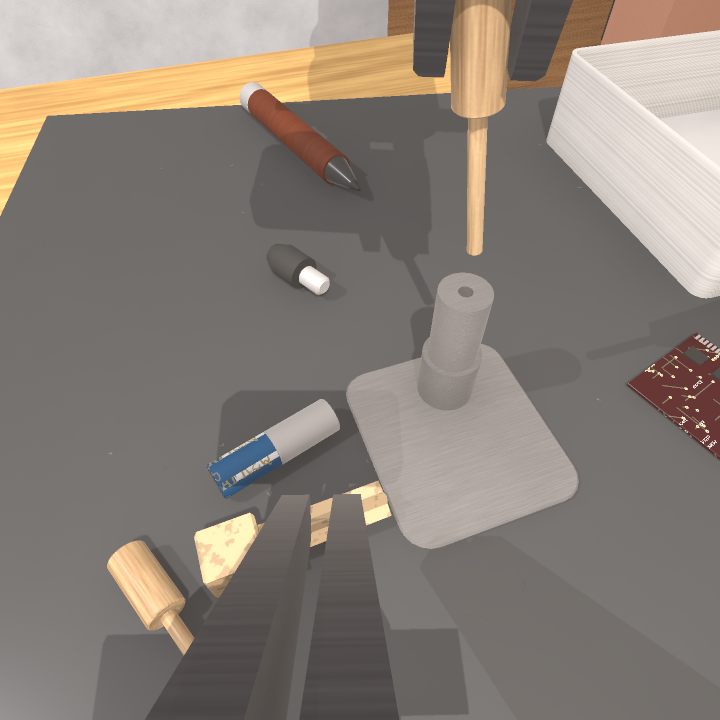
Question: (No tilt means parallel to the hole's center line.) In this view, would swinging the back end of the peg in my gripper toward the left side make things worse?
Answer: Yes
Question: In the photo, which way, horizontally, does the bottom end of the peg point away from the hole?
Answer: Right
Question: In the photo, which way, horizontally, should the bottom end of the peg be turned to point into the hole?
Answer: Left
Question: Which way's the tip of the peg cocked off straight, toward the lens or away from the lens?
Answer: Away
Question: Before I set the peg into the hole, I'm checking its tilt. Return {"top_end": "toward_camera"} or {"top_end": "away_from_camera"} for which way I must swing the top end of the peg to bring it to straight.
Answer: {"top_end": "away_from_camera"}
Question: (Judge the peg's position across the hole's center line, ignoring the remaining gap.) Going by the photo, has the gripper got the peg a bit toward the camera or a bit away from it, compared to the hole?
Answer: A bit away from the camera, 1.0 mm.
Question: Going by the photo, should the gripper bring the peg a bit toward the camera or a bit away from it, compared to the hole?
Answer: A bit toward the camera, 1.0 mm.
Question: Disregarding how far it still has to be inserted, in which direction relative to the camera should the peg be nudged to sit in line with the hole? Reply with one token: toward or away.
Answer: toward
